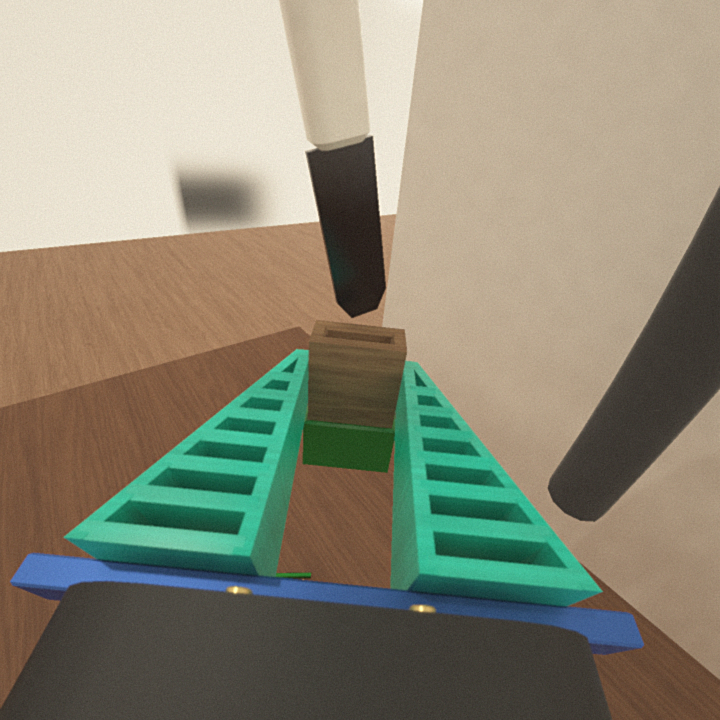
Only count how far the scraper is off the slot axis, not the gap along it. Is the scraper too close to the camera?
No.
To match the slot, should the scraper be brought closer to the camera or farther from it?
Closer
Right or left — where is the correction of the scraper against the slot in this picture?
Left
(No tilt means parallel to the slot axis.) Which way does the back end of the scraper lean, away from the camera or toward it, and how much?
Toward the camera, 11 degrees.
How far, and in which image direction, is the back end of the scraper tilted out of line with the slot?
12° to the left
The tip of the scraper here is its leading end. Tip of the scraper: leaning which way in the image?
Right
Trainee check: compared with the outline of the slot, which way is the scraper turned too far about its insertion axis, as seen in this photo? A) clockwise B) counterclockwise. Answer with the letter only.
B
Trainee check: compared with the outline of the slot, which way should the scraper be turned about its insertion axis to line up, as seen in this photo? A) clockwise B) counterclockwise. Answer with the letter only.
A
